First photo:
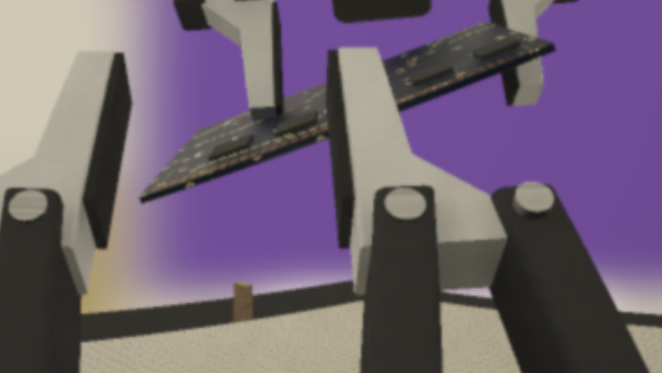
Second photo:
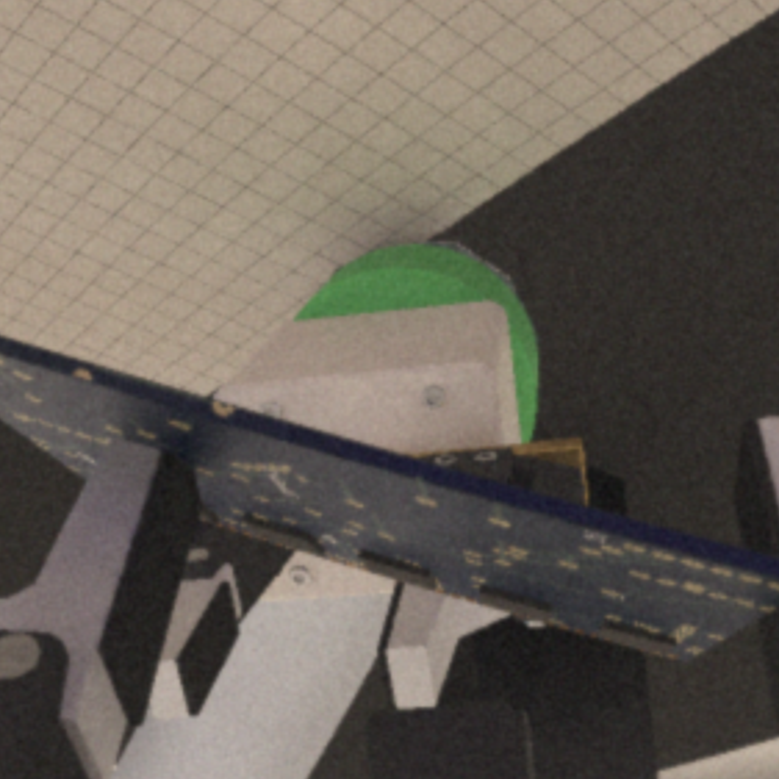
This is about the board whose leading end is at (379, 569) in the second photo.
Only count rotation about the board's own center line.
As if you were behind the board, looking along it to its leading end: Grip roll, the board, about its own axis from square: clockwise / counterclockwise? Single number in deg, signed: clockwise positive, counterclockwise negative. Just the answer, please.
16.7

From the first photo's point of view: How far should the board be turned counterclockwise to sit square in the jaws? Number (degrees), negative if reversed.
-16.7
